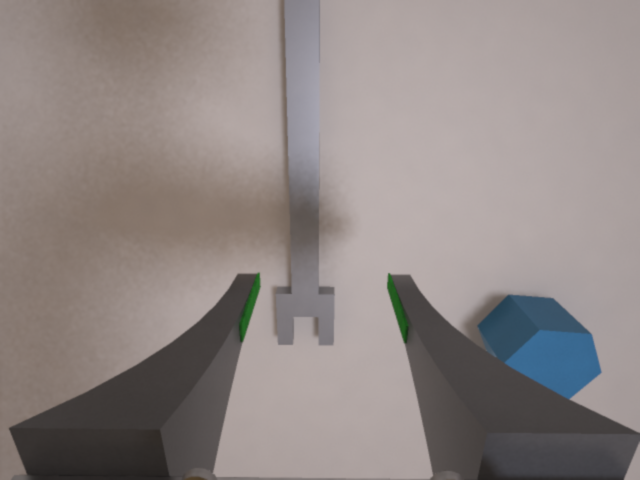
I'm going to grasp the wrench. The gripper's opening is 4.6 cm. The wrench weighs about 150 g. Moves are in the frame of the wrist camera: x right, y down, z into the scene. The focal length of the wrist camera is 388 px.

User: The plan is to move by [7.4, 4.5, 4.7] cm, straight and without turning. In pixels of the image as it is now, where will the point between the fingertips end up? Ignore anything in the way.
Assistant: [476, 363]

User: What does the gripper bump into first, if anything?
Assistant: The hexagonal plastic block

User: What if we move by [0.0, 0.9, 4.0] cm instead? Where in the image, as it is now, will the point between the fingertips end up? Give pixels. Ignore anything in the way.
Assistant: [322, 290]

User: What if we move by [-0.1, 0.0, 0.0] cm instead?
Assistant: [321, 279]
